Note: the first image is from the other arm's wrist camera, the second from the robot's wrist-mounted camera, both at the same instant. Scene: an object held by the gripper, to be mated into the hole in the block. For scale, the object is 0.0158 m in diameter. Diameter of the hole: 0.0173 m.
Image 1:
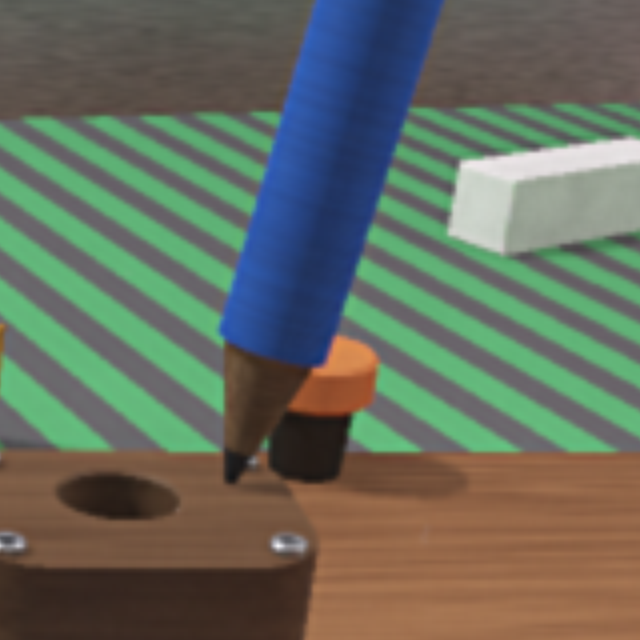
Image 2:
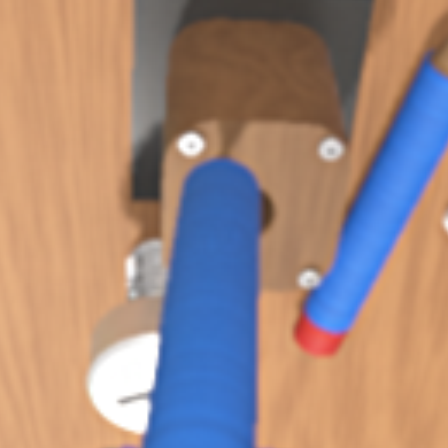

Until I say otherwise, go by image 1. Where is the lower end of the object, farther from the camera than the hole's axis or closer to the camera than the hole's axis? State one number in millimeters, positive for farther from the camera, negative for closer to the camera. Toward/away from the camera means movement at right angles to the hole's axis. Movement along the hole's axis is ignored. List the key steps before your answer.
Image 1: leading end at (230, 482), hole at (119, 494)
Image 2: leading end at (224, 154), hole at (236, 214)
Let g be the gap along the axis, d the offset away from image 1's camera, and s the offset to the right in image 1
s ≈ 15.4 mm
In image 1 it looks 3.0 mm out along the axis: 0.92 g + 0.38 d - 0.01 s = 3.0
In image 2 it looks -1.7 mm across the axis (right is positive): -0.94 d + 0.35 s = -1.7
Solving: g = 0.3 mm, d = 7.5 mm
Answer: +7.5
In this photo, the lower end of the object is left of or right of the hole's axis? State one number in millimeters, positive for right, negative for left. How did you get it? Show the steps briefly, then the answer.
Leading end at (230, 482), hole at (119, 494)
Gap along the axis ≈ 0.3 mm
Pushed straight in, it lands at (229, 485)
Its miss has a component of 108.9 px right
Scale that way ≈ 7.06 px/mm
Offset = 108.9 / 7.06 = 15.4 mm
Answer: +15.4
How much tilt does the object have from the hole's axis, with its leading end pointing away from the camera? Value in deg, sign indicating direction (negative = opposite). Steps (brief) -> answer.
If it were straight, the object would be seen about 68° from end-on
It's seen about 76° from end-on
Its rear end leans 76 - 68 = 8° farther from the camera, so its leading end points closer to the camera
Answer: -8
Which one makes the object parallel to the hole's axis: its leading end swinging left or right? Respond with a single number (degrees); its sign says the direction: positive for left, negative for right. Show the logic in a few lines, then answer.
Leading end at (230, 482)
50 mm back along its center line: (340, 125)
If it were straight, that would be at (274, 119)
The difference has a component of 69.3 px right
At about 7.66 px/mm, that's 69.3 / 7.66 = 9.0 mm
Its rear end leans asin(9.0 / 50) = 10° that way, so its leading end points left
Answer: -10
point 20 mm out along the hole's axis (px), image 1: (131, 355)
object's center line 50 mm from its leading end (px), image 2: (214, 270)
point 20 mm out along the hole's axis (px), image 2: (240, 273)
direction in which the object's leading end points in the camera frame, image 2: [-0.01, -0.61, 0.79]
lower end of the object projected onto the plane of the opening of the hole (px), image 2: (224, 153)
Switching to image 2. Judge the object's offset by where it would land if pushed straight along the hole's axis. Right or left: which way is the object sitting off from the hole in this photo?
left
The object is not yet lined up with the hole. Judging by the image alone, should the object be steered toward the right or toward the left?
Toward the right
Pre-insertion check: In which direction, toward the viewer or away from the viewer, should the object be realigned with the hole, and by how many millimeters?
Away from the viewer, 17.1 mm
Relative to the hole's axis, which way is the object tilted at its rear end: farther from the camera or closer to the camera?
closer
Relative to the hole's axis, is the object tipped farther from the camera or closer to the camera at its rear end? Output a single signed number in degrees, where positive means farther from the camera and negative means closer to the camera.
-12
